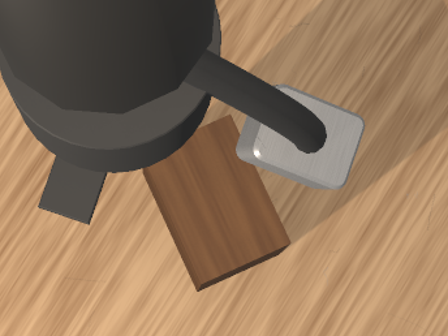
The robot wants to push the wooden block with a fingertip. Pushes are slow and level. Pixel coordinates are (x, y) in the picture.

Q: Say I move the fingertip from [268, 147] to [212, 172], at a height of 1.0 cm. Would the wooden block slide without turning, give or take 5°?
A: No.

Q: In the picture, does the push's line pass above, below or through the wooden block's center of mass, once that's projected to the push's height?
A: Above it

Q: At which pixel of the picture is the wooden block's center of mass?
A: [213, 206]

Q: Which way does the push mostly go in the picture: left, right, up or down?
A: left
